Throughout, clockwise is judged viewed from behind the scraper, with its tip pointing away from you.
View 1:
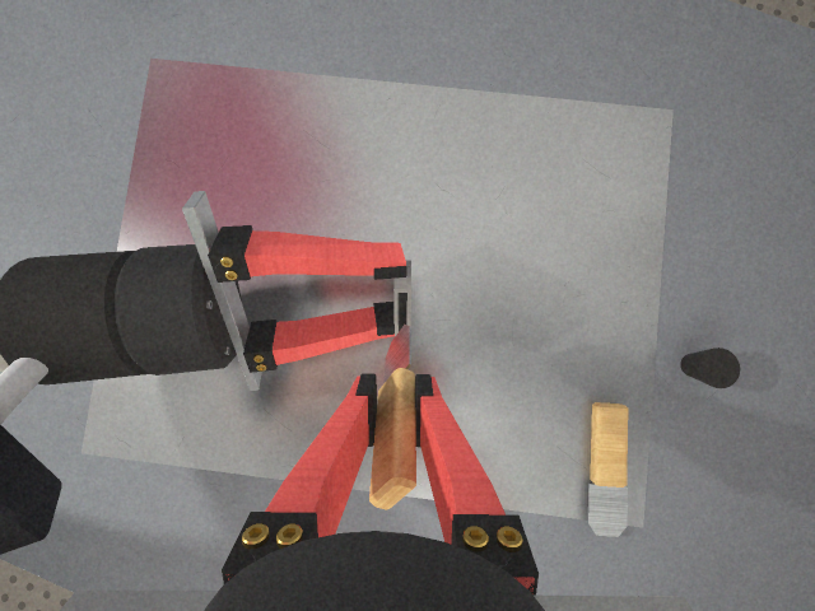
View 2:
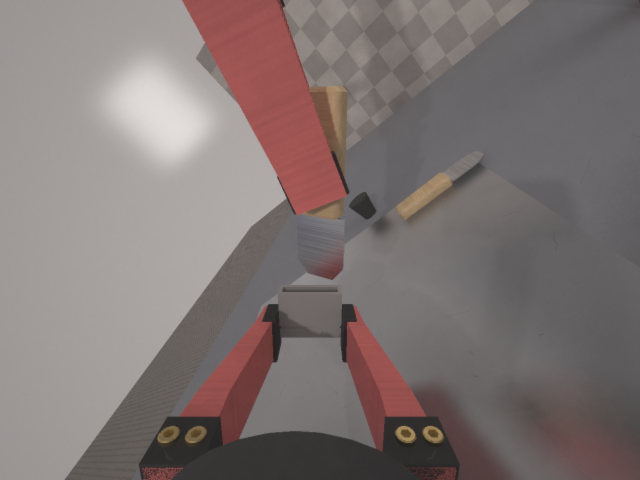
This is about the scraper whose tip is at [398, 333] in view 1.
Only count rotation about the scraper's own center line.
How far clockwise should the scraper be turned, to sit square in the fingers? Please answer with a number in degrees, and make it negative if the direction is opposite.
-29
